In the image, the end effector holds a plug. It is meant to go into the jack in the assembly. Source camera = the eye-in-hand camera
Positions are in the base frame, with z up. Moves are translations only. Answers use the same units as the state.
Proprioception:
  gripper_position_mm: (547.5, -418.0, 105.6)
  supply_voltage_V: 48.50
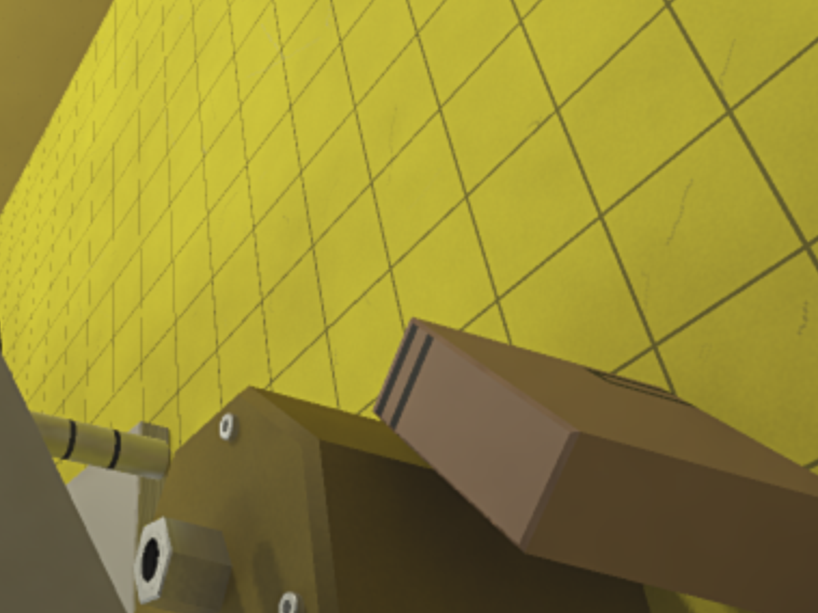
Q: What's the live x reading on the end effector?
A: 547.5

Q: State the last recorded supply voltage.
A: 48.50 V

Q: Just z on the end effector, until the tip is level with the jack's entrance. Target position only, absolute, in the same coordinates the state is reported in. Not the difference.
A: (547.5, -418.0, 103.6)

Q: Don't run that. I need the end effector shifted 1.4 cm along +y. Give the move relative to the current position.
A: (0.0, 14.0, 0.0)
